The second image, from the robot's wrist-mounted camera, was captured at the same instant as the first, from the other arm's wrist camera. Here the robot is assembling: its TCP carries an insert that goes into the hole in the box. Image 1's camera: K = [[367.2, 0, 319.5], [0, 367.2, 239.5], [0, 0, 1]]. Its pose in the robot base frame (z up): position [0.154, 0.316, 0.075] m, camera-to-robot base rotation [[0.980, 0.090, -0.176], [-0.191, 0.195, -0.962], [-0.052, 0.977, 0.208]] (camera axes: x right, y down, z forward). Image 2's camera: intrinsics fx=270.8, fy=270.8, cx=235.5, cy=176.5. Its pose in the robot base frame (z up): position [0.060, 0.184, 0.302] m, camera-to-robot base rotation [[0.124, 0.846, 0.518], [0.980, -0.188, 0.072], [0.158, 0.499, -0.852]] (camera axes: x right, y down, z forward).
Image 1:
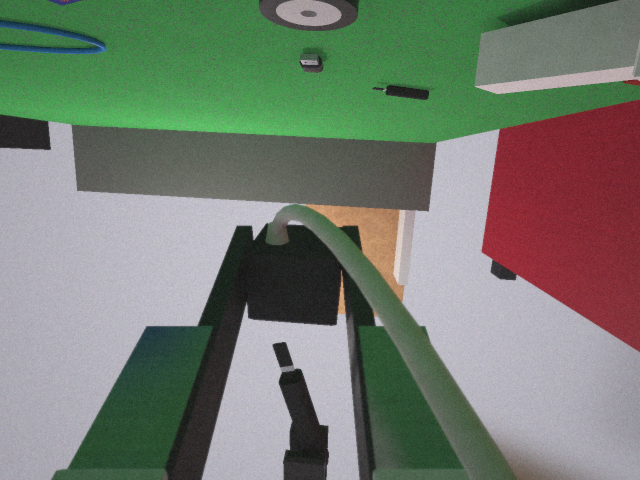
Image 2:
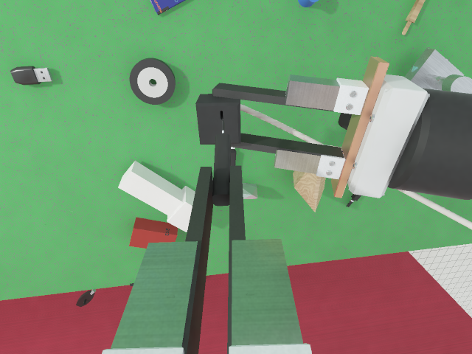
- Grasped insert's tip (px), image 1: (278, 343)
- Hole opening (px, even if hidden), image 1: (279, 304)
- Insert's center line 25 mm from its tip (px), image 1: (296, 395)
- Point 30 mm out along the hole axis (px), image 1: (280, 369)
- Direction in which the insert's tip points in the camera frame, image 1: [-0.25, -0.92, -0.31]
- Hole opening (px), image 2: (221, 115)
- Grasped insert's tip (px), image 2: (223, 123)
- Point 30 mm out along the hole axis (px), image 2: (218, 132)
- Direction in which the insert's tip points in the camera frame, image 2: [-0.02, -0.74, 0.68]
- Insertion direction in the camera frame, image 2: [0.02, -0.52, 0.85]
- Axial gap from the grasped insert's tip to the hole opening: 15.8 mm
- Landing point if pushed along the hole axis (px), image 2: (224, 115)
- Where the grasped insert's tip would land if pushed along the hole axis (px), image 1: (277, 307)
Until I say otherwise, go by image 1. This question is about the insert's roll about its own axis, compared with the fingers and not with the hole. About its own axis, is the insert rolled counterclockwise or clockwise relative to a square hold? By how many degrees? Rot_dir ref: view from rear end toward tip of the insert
Unclear from this view: somewhere between 8 degrees clockwise and 21 degrees counterclockwise. A closer look or another angle would help.
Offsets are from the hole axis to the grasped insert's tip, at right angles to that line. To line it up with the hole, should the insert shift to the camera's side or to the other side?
the other side
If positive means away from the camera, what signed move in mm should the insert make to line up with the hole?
+2.1 mm
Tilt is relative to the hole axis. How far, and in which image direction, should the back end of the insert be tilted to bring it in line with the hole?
15° to the left
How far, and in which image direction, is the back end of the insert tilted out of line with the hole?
15° to the right
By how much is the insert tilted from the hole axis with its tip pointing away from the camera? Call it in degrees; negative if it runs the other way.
5
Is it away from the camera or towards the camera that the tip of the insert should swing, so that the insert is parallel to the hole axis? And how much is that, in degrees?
Towards, 5 degrees
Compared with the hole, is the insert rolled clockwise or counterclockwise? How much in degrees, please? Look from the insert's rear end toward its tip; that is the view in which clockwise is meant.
Hard to tell from this view: somewhere between 10 degrees clockwise and 18 degrees counterclockwise. A closer look or another angle would help.
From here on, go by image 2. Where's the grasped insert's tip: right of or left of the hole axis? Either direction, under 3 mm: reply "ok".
ok
